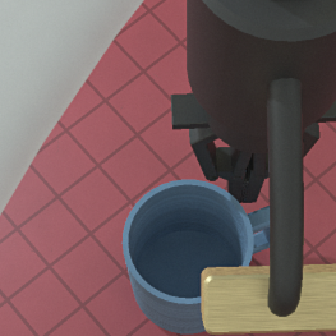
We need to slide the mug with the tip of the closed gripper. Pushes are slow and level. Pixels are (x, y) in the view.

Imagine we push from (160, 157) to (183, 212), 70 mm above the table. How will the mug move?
It slides along with almost no turn.
